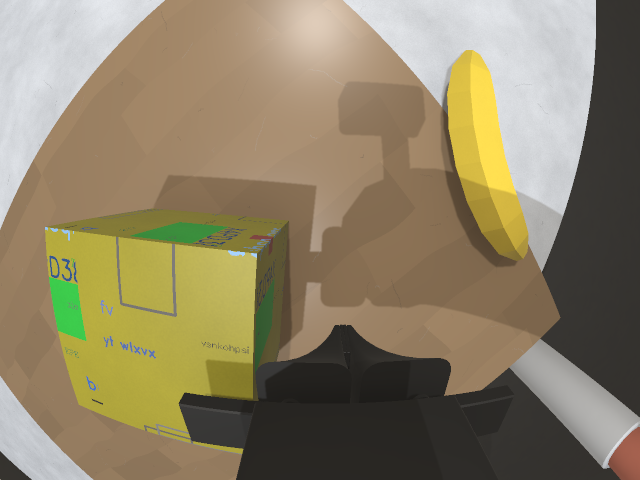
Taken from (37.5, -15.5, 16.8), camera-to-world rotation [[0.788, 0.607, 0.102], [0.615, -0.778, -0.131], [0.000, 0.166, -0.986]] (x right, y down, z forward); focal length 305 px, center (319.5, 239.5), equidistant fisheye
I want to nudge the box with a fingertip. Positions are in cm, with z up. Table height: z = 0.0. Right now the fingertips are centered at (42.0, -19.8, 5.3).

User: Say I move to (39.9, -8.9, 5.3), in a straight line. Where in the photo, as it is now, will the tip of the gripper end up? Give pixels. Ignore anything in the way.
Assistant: (464, 105)

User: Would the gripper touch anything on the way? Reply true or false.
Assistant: false

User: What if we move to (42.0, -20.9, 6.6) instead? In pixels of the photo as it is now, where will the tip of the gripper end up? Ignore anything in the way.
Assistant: (326, 373)

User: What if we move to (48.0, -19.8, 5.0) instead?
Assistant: (432, 394)

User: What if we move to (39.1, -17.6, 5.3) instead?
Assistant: (320, 259)

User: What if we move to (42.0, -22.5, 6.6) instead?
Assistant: (301, 398)

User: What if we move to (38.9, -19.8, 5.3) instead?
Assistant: (282, 296)
